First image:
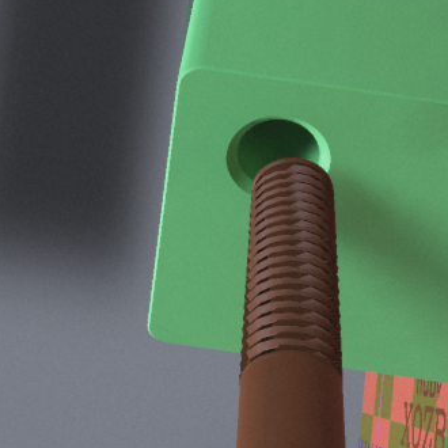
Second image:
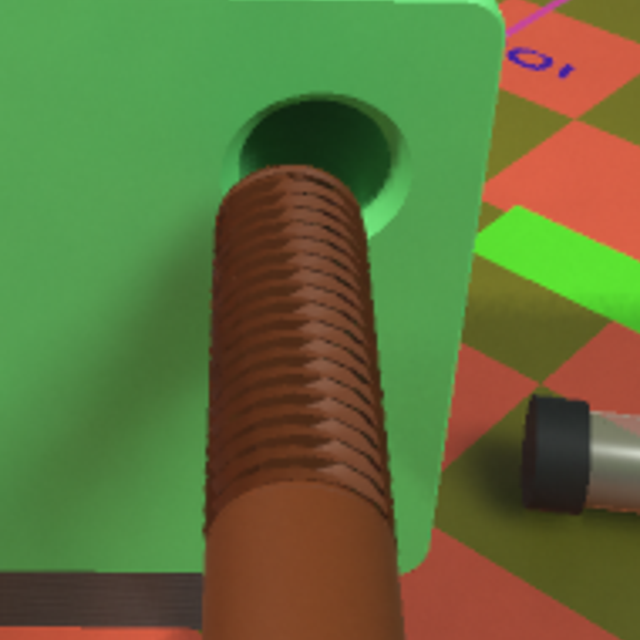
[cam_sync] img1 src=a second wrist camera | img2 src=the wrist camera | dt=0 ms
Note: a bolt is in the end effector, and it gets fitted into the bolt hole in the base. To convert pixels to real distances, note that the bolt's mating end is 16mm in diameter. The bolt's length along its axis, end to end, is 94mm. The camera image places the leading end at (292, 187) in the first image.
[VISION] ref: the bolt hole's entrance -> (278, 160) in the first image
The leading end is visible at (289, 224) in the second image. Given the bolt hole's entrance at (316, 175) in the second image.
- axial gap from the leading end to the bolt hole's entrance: 4.2 mm
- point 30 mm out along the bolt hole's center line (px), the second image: (349, 356)

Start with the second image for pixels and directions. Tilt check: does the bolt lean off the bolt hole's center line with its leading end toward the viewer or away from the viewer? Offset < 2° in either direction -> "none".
none

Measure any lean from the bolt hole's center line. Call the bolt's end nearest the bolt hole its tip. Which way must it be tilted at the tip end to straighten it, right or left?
left

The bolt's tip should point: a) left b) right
a
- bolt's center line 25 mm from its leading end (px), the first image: (291, 280)
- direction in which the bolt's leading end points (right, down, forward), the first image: [0.09, -0.61, 0.79]
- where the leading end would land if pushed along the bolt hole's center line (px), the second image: (285, 201)

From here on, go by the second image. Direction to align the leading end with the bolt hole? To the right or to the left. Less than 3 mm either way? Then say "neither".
right

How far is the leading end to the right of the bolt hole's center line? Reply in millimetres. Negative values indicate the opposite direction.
-3.6
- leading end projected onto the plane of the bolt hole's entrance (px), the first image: (292, 174)

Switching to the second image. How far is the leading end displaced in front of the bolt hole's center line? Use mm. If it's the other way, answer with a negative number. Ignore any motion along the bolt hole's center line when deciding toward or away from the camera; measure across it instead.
-2.7

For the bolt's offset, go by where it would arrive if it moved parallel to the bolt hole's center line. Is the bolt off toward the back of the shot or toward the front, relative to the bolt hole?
Toward the back

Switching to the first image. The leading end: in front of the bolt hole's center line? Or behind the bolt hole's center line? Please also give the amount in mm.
3.5 mm behind

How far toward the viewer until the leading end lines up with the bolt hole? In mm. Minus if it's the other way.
3.5
